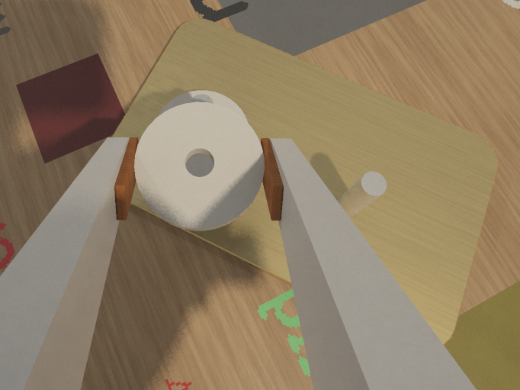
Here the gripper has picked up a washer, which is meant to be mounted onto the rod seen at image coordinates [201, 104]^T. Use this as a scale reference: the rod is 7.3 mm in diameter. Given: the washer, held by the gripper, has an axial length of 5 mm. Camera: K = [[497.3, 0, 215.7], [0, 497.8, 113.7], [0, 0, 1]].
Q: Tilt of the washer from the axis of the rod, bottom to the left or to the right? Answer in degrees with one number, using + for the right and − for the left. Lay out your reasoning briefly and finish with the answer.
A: Bottom at (199, 166)
10 mm back along its center line: (199, 157)
If it were straight, that would be at (199, 155)
The difference has a component of 0.2 px to the right
At about 3.95 px/mm, that's 0.2 / 3.95 = 0.1 mm
Its back end leans asin(0.1 / 10) = 1° that way, so its bottom points to the left
So: -1

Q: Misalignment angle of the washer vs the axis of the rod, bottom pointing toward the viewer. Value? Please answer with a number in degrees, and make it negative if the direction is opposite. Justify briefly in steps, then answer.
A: Bottom at (199, 166)
10 mm back along its center line: (199, 157)
If it were straight, that would be at (199, 155)
The difference has a component of 1.9 px toward the viewer
At about 3.76 px/mm, that's 1.9 / 3.76 = 0.5 mm
Its back end leans asin(0.5 / 10) = 3° that way, so its bottom points away from the viewer
So: -3

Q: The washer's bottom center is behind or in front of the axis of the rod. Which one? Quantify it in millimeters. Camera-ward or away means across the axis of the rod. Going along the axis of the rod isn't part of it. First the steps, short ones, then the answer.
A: Bottom at (199, 166), rod at (201, 104)
Gap along the axis ≈ 9.1 mm
Pushed straight on, it lands at (199, 176)
Its miss has a component of 71.2 px toward the viewer
Scale that way ≈ 3.16 px/mm
Offset = 71.2 / 3.16 = 22.5 mm
So: 22.5 mm in front

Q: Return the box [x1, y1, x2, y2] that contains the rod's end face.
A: [189, 94, 213, 115]

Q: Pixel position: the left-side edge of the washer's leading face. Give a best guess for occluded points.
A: (136, 167)

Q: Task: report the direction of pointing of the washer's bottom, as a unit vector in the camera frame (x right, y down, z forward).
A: [-0.03, 0.35, 0.94]

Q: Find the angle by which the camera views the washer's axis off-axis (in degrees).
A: 14
